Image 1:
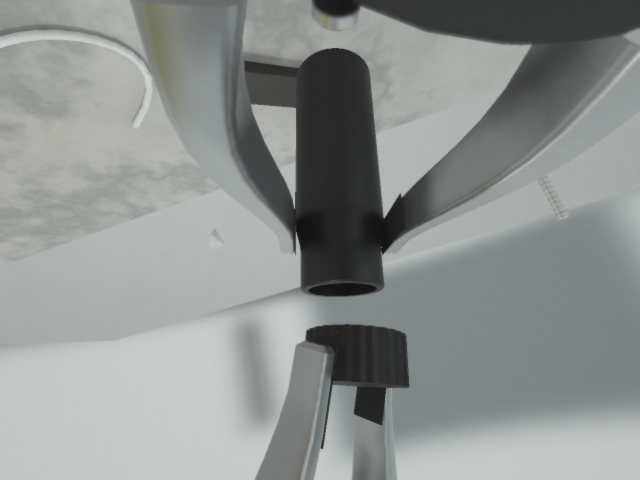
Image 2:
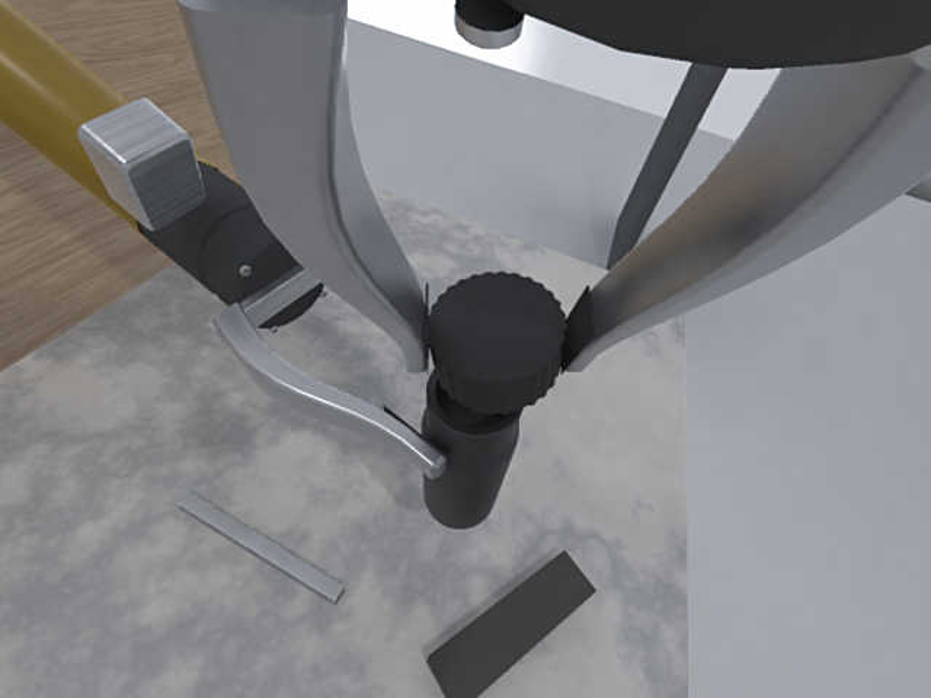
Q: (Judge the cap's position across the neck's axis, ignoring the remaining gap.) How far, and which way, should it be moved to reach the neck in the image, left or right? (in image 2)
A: 5.2 mm left

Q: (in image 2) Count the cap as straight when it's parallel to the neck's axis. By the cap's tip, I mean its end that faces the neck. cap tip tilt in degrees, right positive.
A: 7.9

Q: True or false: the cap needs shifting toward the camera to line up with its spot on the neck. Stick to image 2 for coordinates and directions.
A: True
